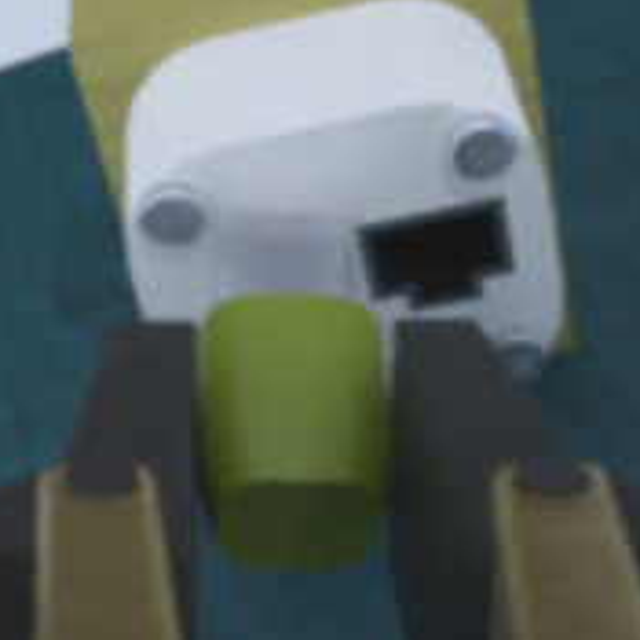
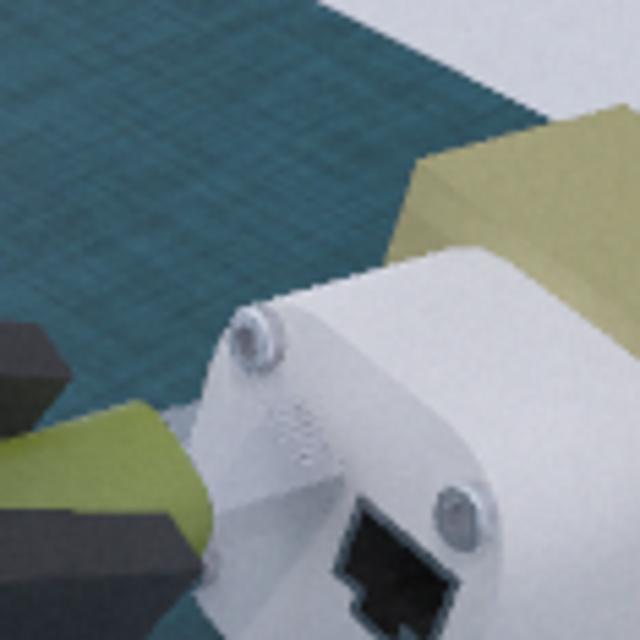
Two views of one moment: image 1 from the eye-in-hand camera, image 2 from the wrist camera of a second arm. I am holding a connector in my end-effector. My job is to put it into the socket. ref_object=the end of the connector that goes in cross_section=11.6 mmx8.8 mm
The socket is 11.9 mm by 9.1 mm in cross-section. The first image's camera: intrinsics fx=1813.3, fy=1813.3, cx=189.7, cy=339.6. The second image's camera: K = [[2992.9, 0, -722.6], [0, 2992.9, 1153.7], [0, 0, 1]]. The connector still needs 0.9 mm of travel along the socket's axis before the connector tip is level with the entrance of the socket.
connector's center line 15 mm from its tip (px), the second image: x=161, y=490
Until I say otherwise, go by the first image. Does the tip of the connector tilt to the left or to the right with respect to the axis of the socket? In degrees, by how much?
3 deg right
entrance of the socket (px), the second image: x=395, y=576
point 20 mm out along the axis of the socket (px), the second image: x=212, y=635
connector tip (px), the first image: x=283, y=242
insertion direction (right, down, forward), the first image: [-0.03, -0.60, 0.80]
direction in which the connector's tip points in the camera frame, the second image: [0.92, -0.31, 0.22]
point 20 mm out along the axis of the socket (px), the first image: x=468, y=379
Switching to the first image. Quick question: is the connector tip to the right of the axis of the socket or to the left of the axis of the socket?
left
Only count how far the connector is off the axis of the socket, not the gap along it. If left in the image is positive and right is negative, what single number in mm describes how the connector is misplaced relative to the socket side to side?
+14.1 mm
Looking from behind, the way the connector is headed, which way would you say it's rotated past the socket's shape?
Clockwise.
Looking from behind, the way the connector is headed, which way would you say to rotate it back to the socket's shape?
Counterclockwise.
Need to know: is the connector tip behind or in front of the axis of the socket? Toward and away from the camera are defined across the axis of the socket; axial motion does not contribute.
in front
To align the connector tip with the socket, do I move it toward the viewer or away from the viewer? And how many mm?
4.7 mm away
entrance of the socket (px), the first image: x=436, y=249
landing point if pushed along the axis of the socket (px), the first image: x=282, y=237
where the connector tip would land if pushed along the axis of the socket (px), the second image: x=312, y=444
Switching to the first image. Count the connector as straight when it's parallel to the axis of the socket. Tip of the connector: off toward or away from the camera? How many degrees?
Toward, 3°
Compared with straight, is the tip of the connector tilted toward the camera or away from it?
The tip is tilted 3° toward the camera.
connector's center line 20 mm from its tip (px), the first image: x=290, y=384
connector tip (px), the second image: x=304, y=446
